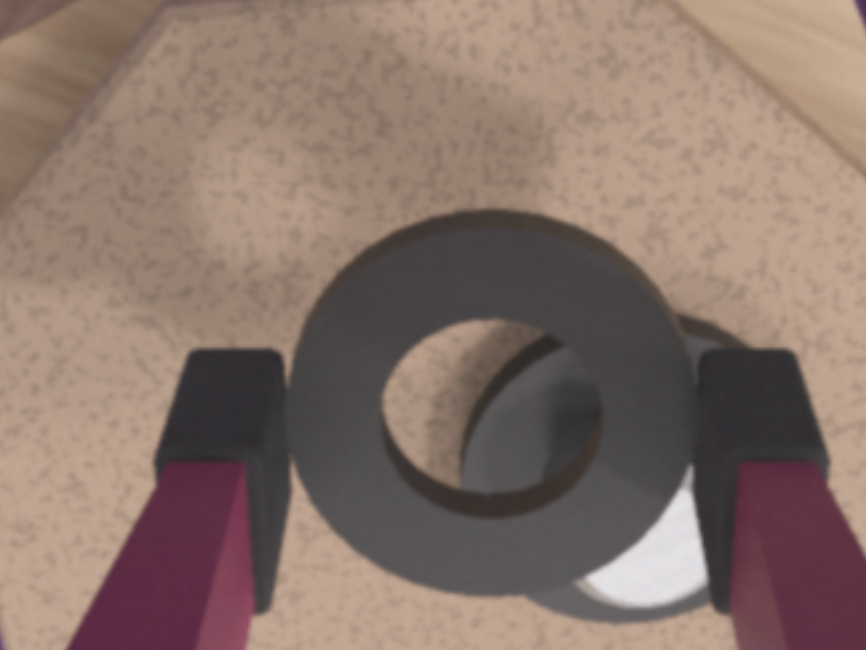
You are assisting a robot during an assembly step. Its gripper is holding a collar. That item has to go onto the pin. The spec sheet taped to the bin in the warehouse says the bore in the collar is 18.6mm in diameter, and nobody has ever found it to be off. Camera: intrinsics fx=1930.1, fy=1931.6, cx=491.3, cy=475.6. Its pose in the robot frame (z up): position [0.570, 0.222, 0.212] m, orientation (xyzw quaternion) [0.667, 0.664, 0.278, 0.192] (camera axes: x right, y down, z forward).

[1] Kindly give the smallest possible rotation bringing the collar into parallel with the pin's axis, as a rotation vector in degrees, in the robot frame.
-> [-3, 3, 0]

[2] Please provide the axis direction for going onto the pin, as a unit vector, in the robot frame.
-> [0.12, 0.06, -0.99]

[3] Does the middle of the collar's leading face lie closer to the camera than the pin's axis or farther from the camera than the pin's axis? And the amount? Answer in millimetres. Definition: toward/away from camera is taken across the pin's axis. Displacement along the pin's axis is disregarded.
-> Closer, 23 mm

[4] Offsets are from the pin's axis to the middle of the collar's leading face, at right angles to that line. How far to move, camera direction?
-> 23 mm away from the camera.

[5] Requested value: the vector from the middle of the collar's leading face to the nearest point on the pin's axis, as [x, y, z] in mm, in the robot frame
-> [20.1, 15.6, 3.4]

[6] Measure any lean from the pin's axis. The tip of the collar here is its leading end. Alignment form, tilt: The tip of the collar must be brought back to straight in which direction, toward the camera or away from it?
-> The tip must be brought back 4° toward the camera.

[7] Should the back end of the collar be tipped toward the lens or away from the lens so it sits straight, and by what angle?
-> Away from the lens, 4°

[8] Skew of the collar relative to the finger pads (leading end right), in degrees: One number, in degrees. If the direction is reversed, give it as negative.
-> 0

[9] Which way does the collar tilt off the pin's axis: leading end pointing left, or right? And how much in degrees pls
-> Right, 3 degrees

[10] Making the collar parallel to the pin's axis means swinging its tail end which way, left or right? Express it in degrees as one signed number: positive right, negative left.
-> 3

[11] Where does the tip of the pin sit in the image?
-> (647, 545)

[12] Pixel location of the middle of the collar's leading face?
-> (491, 397)

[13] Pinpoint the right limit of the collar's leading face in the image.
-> (692, 366)

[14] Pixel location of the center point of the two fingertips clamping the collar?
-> (491, 426)

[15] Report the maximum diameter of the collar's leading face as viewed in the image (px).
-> 403 px

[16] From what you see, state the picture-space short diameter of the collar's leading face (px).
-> 360 px

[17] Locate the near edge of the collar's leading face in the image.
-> (456, 210)

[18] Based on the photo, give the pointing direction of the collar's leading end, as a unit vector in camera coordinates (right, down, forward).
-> [0.00, -0.48, 0.88]

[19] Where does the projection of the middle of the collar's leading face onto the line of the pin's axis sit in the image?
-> (657, 590)
